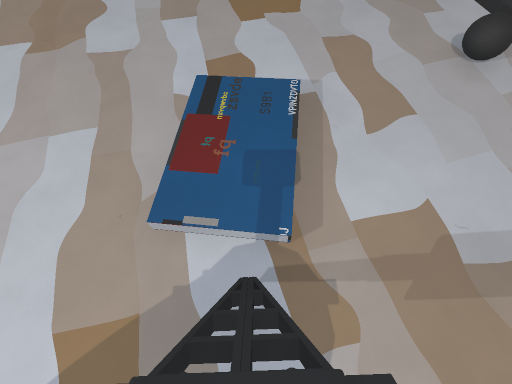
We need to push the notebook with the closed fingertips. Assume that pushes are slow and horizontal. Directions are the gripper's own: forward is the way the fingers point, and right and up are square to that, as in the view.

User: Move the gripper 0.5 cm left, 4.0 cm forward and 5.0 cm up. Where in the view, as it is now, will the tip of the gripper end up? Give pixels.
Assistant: [240, 193]

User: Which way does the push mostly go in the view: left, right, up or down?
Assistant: up

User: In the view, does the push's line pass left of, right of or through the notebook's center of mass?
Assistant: Through it

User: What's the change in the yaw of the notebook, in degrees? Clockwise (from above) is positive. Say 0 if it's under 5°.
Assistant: 0
